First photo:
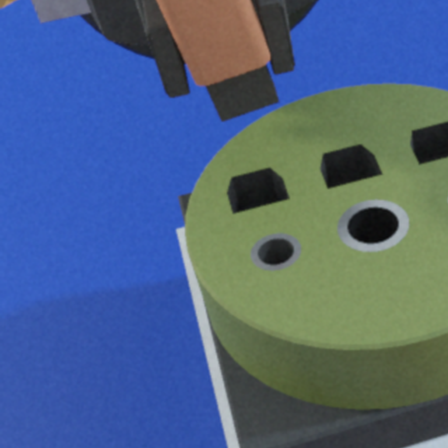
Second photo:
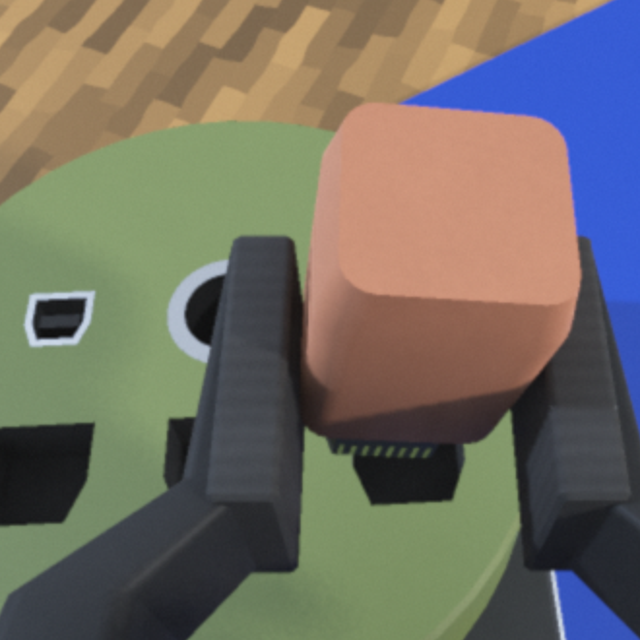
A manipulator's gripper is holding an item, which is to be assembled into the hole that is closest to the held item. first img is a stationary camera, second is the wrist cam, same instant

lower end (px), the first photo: (247, 98)
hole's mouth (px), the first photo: (256, 189)
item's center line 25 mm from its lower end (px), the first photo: (213, 18)
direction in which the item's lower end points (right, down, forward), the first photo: [0.22, 0.69, 0.69]
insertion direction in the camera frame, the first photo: [0.05, 0.66, 0.75]
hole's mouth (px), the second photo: (408, 453)
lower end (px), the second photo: (381, 394)
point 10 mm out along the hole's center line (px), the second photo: (409, 424)
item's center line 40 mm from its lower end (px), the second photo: (449, 223)
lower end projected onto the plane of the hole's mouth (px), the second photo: (383, 482)
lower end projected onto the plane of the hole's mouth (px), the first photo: (266, 176)

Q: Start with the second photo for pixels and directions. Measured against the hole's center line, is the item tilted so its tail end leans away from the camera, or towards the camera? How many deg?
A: towards, 6°

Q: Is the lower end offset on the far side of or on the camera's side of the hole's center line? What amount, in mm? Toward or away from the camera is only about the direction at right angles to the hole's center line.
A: camera's side, 4.5 mm

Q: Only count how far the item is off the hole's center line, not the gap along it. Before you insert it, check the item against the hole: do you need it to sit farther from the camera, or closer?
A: Farther

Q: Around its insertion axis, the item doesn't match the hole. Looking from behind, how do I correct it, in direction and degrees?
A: Counter-clockwise by 3°

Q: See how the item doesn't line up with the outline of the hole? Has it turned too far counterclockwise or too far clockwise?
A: clockwise

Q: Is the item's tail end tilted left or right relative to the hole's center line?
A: right

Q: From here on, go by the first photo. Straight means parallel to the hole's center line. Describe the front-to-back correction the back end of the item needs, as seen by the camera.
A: Leaning toward the camera

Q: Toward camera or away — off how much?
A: 4.4 mm away from the camera.

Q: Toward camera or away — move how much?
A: 4.4 mm toward the camera.
